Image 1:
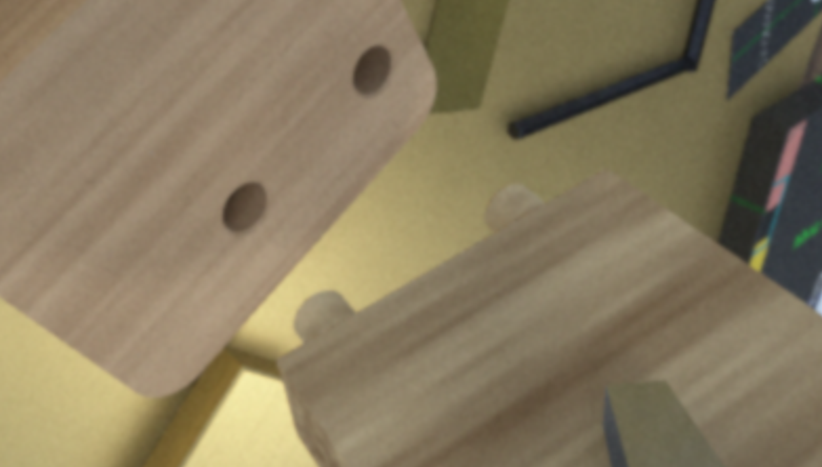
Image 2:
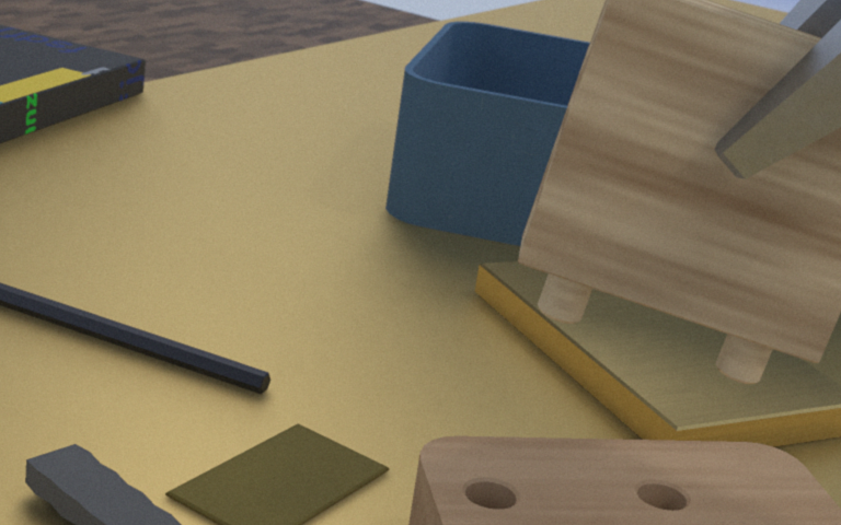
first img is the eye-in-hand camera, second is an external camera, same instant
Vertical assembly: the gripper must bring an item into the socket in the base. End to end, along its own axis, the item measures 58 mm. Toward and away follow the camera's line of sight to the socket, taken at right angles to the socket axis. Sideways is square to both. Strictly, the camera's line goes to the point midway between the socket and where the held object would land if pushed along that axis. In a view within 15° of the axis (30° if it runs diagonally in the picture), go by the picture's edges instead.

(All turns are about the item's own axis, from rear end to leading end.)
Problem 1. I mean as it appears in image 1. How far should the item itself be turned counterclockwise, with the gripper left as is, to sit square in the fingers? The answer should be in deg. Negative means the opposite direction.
2
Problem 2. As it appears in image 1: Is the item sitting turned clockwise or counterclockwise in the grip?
Clockwise
